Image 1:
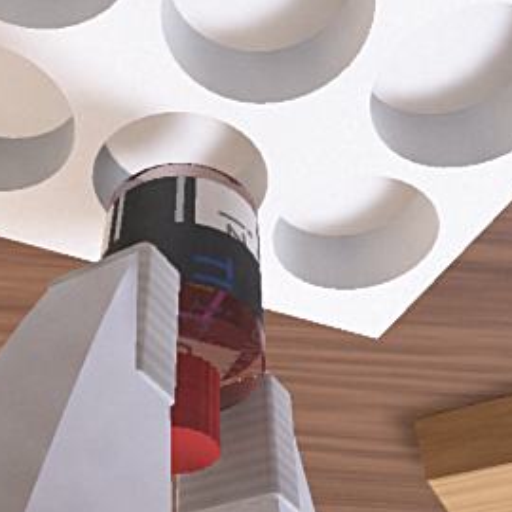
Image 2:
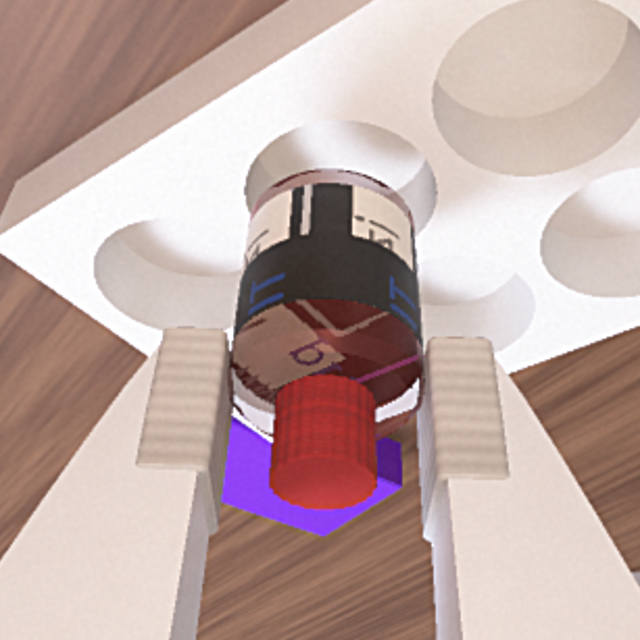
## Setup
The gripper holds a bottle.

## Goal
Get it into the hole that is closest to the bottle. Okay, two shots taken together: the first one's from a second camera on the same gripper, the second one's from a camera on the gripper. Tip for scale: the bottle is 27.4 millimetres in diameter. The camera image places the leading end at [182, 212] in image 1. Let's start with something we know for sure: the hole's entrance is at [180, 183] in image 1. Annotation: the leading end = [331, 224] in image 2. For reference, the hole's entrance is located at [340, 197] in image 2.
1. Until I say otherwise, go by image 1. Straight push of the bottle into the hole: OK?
Yes. It's lined up and straight, so guide it straight in.
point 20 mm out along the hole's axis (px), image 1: [176, 261]
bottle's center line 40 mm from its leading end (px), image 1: [173, 403]
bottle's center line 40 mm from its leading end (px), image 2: [324, 431]
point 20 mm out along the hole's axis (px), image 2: [338, 283]
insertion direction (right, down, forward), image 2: [0.02, -0.71, 0.70]
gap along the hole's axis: 6.7 mm
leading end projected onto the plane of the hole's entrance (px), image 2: [332, 197]
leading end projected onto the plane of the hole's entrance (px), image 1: [183, 187]
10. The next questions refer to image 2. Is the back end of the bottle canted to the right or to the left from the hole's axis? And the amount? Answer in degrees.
0°
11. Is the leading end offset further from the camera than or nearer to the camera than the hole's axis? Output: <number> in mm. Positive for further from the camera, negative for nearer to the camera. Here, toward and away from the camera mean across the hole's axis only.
0.0
